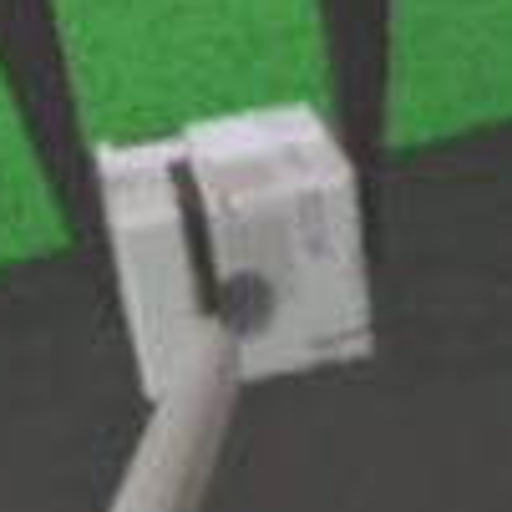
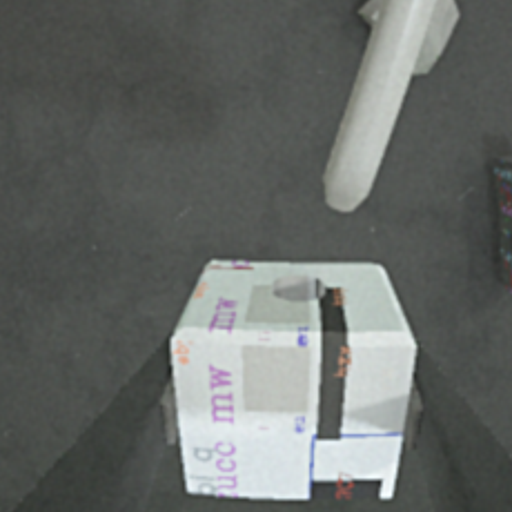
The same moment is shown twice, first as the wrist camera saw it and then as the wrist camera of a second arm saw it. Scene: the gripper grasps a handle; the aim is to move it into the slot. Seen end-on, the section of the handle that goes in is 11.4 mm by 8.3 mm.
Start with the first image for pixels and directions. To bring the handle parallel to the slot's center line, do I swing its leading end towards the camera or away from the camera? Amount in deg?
9° towards
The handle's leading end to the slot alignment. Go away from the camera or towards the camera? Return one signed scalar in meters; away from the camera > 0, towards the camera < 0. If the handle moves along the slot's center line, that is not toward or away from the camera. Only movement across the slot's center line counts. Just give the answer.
0.005
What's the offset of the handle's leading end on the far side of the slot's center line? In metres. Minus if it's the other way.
-0.005
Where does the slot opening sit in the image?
(246, 307)
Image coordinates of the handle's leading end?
(218, 346)
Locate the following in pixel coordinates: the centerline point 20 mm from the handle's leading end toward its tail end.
(196, 405)
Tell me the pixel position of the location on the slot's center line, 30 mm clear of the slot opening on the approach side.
(278, 397)
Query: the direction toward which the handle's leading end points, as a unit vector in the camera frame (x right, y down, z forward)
[0.25, -0.35, 0.90]
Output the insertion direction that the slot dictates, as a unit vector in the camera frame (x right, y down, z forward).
[-0.04, -0.42, 0.91]
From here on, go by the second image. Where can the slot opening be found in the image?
(298, 287)
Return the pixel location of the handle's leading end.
(338, 203)
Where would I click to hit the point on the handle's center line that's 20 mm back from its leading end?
(374, 101)
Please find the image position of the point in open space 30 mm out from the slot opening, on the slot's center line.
(301, 140)
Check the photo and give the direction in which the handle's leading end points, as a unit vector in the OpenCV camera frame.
[-0.29, 0.91, 0.31]
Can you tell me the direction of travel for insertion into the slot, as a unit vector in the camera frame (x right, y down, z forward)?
[-0.02, 0.98, 0.19]
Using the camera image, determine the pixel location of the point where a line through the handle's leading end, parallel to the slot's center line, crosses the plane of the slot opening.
(334, 297)
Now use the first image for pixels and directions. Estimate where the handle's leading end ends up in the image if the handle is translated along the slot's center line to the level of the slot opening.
(202, 293)
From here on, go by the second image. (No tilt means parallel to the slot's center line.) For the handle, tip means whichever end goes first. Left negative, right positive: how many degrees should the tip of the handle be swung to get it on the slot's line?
16°
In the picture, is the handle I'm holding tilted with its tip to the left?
Yes
